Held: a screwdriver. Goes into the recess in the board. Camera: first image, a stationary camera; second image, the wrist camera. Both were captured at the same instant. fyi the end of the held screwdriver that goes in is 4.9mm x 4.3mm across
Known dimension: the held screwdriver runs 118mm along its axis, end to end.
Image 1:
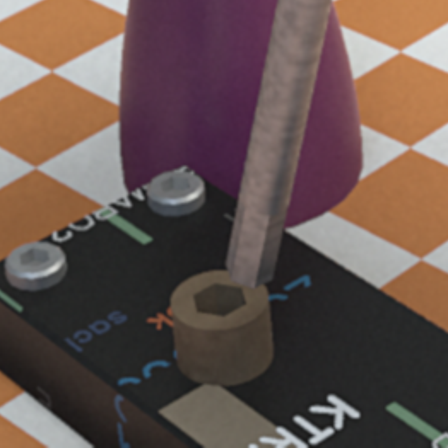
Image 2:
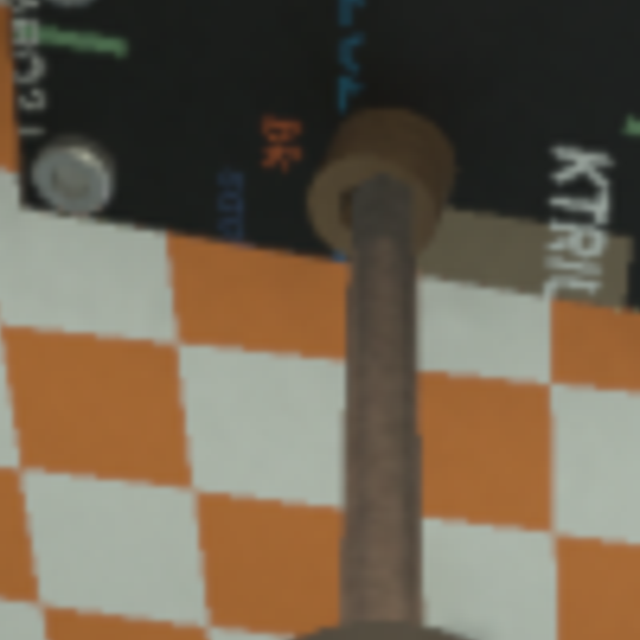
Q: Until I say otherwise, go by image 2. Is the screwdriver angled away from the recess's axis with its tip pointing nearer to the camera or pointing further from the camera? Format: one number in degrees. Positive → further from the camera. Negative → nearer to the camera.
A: 10
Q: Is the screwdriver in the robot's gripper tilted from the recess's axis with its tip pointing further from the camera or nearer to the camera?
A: Further
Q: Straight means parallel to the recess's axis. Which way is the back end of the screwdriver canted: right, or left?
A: It's canted right.
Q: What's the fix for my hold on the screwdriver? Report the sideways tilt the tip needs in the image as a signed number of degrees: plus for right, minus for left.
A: 11°
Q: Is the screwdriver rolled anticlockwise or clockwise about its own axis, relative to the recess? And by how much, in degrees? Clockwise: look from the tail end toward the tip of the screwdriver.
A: Anticlockwise, 2 degrees
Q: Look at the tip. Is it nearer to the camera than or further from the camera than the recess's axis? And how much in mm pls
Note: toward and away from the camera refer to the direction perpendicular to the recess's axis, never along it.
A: Nearer, 3 mm
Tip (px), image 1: x=248, y=273
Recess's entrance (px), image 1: x=219, y=299
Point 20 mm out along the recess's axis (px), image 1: x=203, y=132
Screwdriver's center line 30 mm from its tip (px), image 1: x=297, y=38
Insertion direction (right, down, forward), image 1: [0.08, 0.91, 0.41]
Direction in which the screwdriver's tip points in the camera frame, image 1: [-0.14, 0.85, 0.50]
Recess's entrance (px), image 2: x=372, y=211
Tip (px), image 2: x=382, y=198
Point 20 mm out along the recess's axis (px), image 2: x=303, y=373
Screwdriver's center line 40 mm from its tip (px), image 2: x=381, y=520
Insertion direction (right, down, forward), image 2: [0.23, -0.52, 0.82]
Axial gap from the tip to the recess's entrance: 2 mm
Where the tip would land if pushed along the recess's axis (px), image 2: x=389, y=181
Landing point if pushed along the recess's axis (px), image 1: x=250, y=292
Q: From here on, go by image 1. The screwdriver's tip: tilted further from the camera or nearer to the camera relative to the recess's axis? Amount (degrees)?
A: Further, 7 degrees
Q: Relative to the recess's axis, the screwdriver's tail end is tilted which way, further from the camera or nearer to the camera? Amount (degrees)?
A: Nearer, 7 degrees
